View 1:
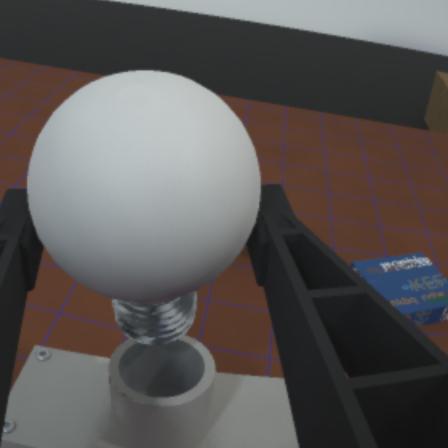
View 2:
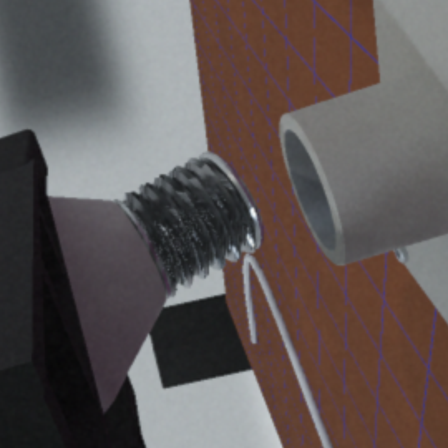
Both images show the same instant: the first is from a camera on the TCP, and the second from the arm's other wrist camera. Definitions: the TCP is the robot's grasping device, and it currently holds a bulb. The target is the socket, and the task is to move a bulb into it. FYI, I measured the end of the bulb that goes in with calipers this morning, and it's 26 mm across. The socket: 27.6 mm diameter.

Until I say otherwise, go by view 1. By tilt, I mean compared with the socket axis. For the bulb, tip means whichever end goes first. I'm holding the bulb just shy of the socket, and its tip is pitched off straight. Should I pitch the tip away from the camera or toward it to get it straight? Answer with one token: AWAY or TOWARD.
TOWARD
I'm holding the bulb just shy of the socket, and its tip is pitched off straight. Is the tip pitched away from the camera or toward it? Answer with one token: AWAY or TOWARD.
AWAY
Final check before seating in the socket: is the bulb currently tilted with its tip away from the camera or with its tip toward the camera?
It is tilted with its tip 17° away from the camera.
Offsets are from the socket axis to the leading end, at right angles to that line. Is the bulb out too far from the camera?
Yes
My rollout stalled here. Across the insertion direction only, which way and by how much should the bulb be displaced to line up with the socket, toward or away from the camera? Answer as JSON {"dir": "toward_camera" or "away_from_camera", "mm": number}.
{"dir": "toward_camera", "mm": 9.5}
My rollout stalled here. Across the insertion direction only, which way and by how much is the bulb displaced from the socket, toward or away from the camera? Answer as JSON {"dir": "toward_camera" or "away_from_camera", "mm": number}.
{"dir": "away_from_camera", "mm": 9.5}
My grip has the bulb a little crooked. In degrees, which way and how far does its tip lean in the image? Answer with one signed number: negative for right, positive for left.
-2°
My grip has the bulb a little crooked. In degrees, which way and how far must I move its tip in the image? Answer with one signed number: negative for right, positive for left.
2°
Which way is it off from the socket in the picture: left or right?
Left
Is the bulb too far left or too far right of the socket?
left
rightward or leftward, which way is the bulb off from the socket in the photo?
leftward
